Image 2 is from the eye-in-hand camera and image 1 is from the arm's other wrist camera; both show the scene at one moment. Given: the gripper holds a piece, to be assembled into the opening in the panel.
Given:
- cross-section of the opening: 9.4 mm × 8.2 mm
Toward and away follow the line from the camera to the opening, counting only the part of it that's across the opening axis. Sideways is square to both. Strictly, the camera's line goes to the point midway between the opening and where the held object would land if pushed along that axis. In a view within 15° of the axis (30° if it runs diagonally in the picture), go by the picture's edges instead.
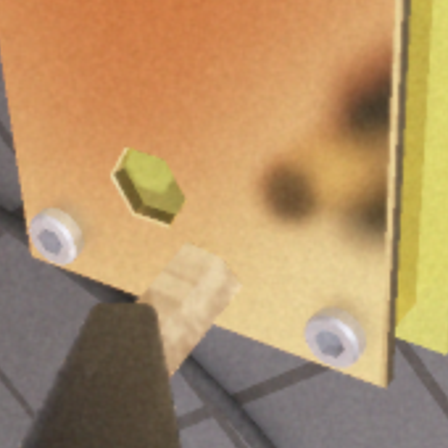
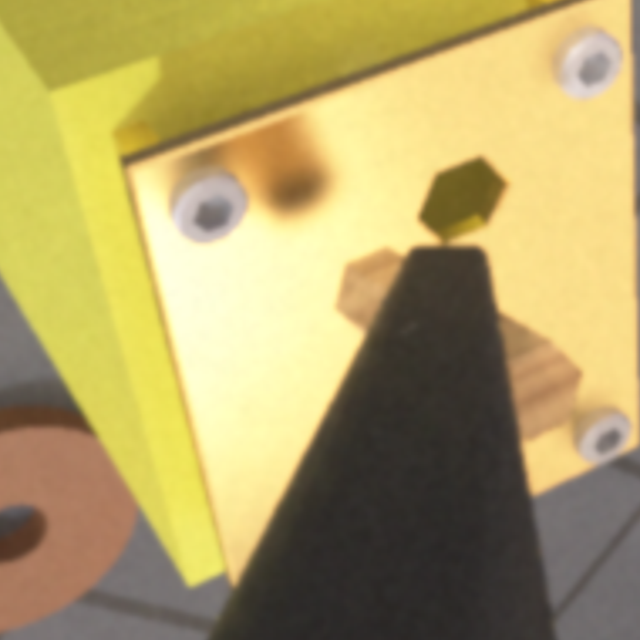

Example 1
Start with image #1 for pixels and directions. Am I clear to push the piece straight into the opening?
Not yet. Tilt the piece's rear end 7° up in the image and 15° toward the camera, pivoting on its tip. Move the piece 10.5 mm up in the image and 7.7 mm away from the camera. Then push it straight in.
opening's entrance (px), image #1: (148, 188)
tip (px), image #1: (211, 268)
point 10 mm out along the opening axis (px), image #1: (91, 235)
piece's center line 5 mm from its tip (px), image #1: (182, 304)
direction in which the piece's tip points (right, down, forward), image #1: [0.56, -0.73, 0.39]
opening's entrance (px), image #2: (463, 201)
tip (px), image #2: (372, 290)
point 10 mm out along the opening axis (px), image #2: (519, 260)
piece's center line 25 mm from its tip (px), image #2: (527, 386)
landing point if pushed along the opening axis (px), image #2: (333, 243)
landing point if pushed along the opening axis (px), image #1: (251, 231)

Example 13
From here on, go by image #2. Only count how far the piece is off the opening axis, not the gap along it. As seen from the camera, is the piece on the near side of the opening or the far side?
near

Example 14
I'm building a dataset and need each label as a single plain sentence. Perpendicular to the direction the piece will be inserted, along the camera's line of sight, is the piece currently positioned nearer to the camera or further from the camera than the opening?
It is positioned nearer to the camera.
